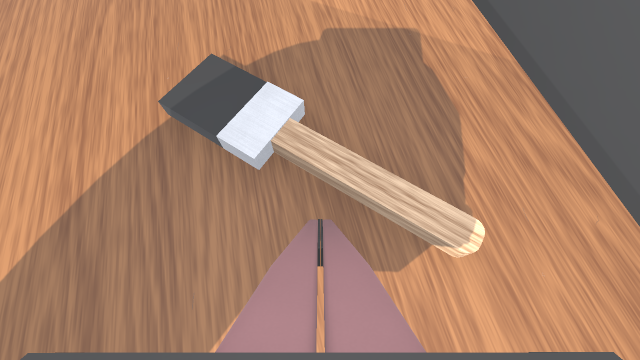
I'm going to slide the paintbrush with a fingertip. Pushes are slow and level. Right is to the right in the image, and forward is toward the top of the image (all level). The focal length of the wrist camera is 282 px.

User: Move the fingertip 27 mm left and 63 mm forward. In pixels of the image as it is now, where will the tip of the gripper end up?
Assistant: (273, 122)

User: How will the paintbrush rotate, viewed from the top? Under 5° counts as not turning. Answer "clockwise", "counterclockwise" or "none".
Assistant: none

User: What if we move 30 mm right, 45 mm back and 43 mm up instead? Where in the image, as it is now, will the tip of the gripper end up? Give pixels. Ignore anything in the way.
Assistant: (425, 338)
